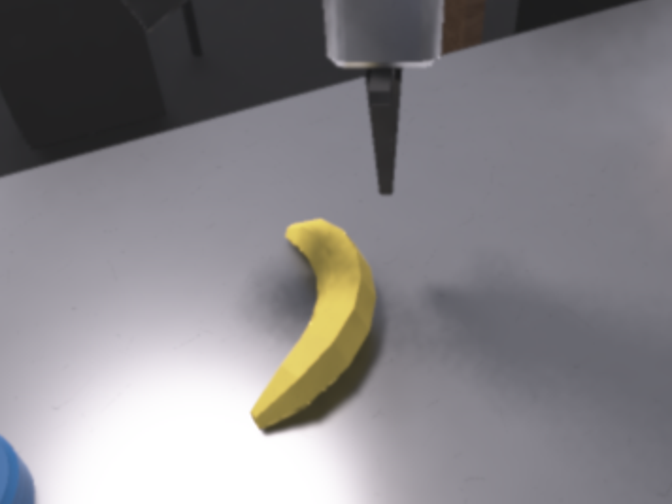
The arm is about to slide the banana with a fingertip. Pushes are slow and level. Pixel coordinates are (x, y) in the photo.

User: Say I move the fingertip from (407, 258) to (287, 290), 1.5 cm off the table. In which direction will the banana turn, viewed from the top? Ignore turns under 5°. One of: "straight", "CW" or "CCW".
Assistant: CCW
